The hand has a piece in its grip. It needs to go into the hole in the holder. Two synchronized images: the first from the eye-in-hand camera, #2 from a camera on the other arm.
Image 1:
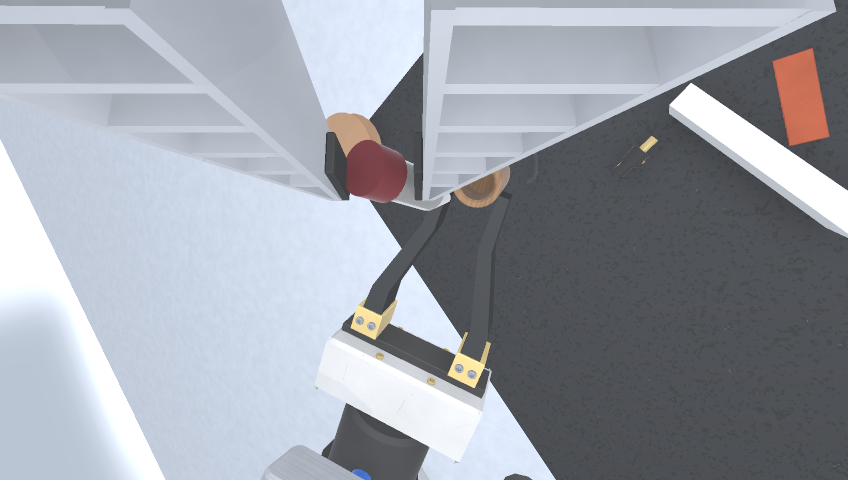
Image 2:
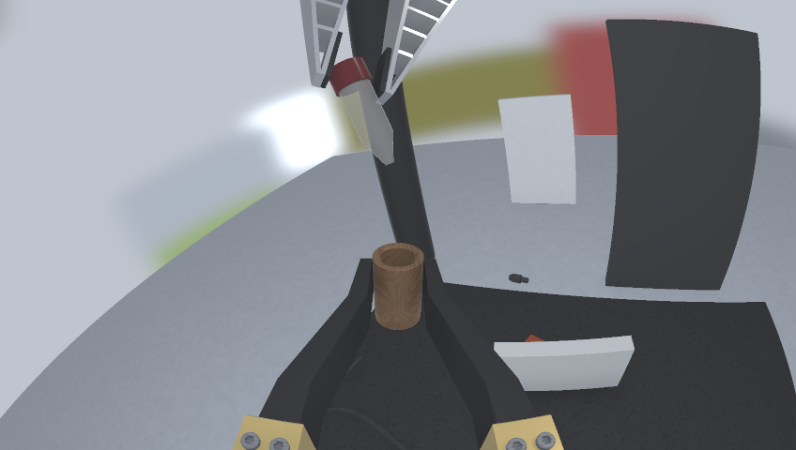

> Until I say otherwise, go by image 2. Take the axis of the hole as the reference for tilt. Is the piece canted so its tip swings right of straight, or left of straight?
Right

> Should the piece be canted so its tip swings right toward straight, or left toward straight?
Left

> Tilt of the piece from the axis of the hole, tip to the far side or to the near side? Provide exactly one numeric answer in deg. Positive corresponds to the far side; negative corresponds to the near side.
-14.4

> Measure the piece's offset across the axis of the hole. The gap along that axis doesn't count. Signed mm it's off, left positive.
4 mm

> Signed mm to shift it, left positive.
-4 mm

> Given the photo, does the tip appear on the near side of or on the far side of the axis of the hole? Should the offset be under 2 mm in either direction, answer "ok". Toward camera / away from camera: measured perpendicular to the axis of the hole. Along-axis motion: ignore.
ok
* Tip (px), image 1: [446, 198]
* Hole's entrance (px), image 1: [476, 183]
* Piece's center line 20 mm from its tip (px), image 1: [417, 187]
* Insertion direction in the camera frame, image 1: [0.30, -0.28, 0.91]
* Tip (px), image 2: [389, 163]
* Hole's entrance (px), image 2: [398, 255]
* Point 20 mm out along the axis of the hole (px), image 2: [398, 219]
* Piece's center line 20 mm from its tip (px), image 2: [370, 121]
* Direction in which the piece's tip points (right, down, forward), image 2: [0.41, 0.89, 0.20]
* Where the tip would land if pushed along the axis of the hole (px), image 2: [390, 255]
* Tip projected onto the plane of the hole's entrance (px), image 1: [469, 181]
